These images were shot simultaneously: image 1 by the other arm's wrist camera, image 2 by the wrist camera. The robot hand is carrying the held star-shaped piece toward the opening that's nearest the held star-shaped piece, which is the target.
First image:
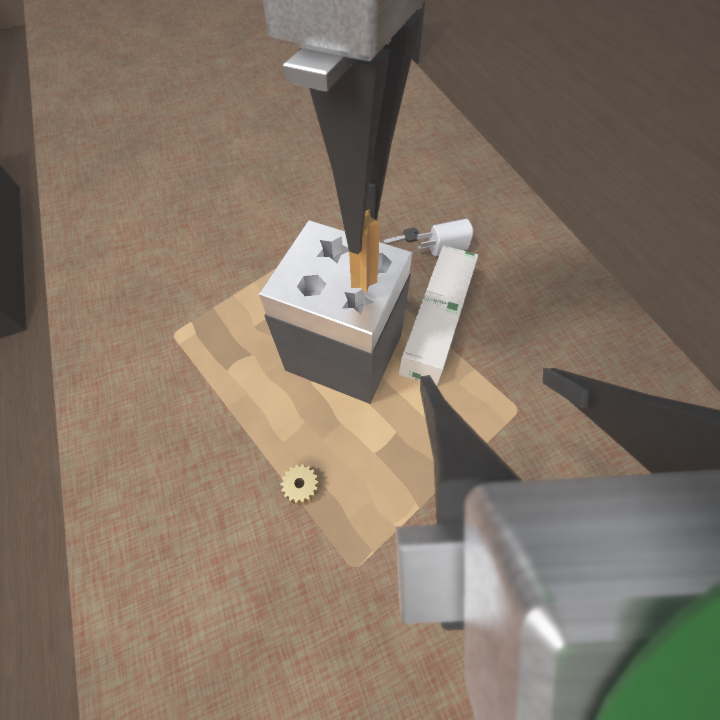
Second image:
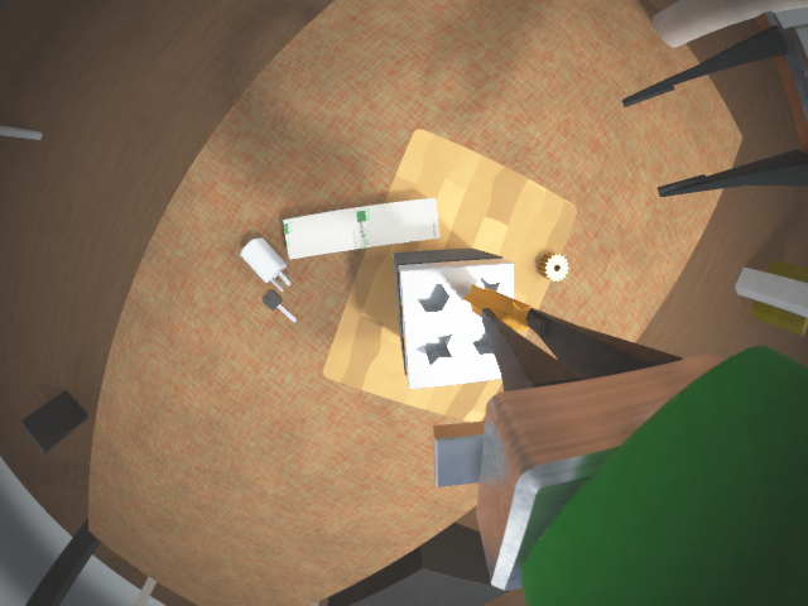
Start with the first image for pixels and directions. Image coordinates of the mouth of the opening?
[357, 300]
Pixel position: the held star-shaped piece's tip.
[363, 282]
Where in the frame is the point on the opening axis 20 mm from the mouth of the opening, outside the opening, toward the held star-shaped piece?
[356, 283]
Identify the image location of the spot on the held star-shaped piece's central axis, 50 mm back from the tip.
[362, 236]
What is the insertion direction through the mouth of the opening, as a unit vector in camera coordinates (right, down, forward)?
[0.01, 0.46, 0.89]
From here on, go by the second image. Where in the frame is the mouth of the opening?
[486, 293]
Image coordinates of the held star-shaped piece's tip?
[475, 296]
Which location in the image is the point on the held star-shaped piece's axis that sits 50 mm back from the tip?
[506, 313]
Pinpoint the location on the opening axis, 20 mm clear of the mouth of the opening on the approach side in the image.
[495, 299]
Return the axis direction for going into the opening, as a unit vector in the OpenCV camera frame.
[-0.06, -0.24, 0.97]
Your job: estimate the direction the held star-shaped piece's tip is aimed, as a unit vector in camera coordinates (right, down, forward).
[-0.14, -0.20, 0.97]
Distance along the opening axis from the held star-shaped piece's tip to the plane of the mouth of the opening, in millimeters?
8.9 mm
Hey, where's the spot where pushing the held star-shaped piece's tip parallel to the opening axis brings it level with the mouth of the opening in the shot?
[472, 294]
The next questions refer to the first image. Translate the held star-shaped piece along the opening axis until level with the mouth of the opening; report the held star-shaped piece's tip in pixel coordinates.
[363, 290]
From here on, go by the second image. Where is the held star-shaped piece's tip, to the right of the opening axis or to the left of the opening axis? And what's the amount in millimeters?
left, 11.0 mm
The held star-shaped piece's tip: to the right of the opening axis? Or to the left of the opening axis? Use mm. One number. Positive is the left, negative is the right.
11.0
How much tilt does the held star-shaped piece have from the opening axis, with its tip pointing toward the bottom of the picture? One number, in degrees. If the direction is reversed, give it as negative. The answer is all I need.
2
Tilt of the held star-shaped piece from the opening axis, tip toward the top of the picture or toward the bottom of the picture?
down
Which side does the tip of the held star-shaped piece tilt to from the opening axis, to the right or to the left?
left
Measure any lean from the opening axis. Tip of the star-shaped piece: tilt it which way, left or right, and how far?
5° to the right
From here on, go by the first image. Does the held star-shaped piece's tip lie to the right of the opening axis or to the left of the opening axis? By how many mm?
right, 4.8 mm
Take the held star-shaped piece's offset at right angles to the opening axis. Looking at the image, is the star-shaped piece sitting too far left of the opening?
No
